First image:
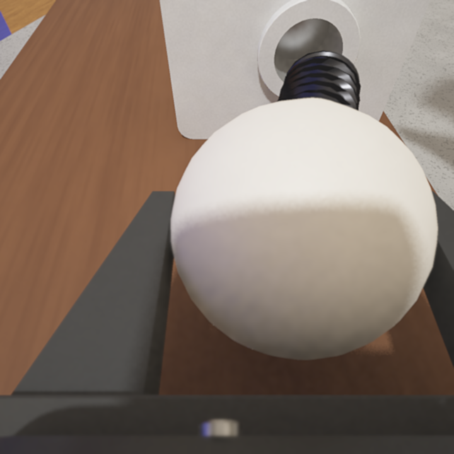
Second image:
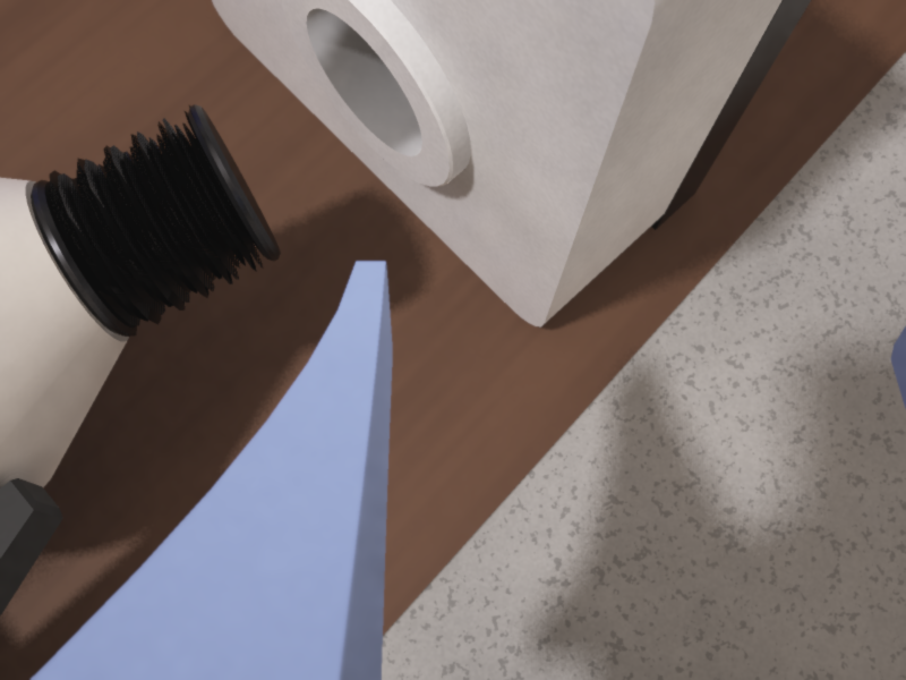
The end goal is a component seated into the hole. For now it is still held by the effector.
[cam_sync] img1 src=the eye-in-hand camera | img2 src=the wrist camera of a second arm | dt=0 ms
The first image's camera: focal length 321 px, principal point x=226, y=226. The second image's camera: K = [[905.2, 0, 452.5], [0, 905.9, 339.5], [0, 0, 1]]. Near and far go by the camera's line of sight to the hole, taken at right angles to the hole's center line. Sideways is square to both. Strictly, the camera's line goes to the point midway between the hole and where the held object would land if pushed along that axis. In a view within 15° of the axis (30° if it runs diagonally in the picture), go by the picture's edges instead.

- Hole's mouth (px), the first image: x=308, y=56
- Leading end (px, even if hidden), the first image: x=320, y=86
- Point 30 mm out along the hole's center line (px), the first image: x=321, y=98
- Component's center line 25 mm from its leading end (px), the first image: x=311, y=134
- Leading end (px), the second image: x=242, y=181
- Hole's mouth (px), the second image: x=363, y=85
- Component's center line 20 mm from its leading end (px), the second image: x=118, y=243
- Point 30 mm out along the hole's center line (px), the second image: x=210, y=206
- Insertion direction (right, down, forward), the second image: [0.73, -0.65, 0.22]
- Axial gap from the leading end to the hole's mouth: 24 mm
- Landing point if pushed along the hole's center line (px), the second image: x=365, y=84
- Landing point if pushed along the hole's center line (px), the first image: x=309, y=53
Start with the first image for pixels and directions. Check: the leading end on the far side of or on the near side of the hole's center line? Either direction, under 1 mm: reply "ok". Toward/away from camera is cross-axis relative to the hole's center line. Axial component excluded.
ok
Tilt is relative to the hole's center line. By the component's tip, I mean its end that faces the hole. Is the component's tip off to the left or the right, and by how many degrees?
The right, 16°
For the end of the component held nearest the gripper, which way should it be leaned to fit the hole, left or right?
right
